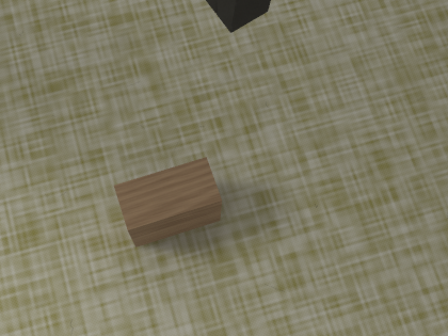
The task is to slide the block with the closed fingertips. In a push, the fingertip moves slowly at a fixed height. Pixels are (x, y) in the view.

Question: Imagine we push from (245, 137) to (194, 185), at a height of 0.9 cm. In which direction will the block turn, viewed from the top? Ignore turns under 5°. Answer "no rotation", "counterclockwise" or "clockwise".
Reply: no rotation
